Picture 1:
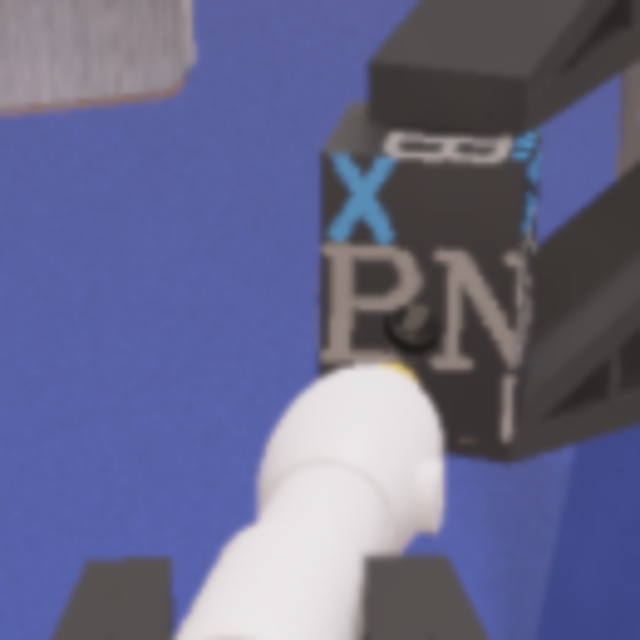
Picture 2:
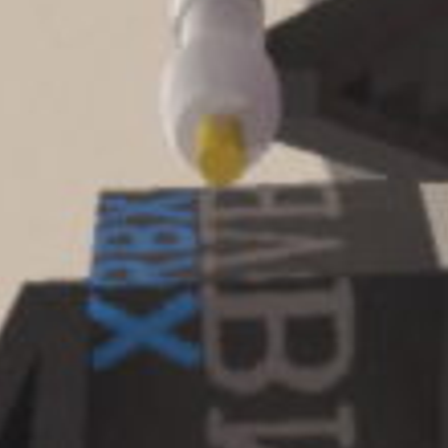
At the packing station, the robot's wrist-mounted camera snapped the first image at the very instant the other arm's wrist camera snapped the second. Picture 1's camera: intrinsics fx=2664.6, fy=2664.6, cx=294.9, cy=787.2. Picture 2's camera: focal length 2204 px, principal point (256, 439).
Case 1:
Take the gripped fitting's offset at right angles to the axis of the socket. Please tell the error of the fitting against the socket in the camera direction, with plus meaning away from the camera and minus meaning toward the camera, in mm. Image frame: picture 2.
+1.5 mm
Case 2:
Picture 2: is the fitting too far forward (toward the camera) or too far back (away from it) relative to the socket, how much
too far back, 1.5 mm
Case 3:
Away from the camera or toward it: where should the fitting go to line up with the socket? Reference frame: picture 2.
Toward it
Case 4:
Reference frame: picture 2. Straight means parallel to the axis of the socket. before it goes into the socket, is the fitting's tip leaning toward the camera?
no
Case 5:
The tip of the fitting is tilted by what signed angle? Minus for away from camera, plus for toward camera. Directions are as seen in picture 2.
-2°
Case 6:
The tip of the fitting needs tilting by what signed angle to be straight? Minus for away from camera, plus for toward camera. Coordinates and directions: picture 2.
+2°
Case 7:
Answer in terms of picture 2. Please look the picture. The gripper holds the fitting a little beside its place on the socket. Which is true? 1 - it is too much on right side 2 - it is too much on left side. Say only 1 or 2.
2
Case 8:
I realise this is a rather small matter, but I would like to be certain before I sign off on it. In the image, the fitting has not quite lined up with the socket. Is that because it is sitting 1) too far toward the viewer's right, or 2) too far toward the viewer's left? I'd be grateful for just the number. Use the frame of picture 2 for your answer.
2
